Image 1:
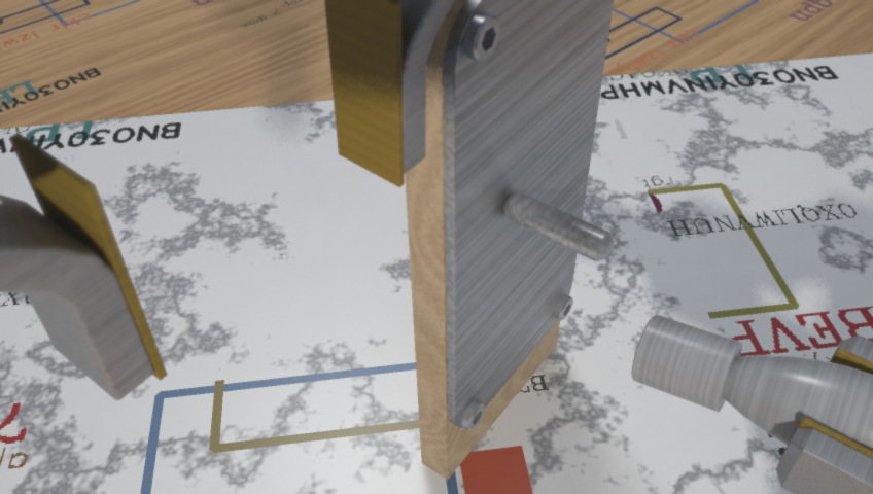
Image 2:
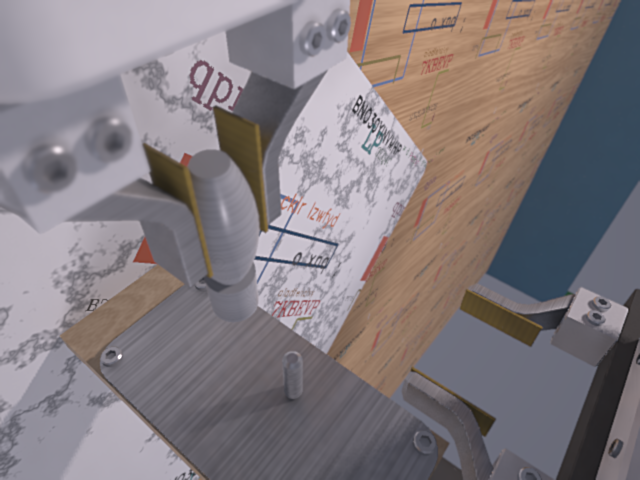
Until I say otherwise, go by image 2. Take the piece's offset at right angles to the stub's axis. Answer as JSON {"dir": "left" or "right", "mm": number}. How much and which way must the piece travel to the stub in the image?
{"dir": "right", "mm": 14.0}
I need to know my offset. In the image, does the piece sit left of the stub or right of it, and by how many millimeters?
Left of it, 14.0 mm
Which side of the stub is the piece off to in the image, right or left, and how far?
Left, 14.0 mm
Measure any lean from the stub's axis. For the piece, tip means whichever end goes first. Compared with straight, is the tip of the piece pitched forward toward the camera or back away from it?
The tip is pitched back away from the camera.
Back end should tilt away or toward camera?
away
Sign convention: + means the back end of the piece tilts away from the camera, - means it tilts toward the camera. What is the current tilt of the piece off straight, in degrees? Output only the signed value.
-7.8
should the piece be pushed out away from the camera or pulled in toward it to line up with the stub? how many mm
pulled in toward the camera, 14.7 mm
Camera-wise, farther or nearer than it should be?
Farther
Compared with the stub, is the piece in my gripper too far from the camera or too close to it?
It's too far from the camera.
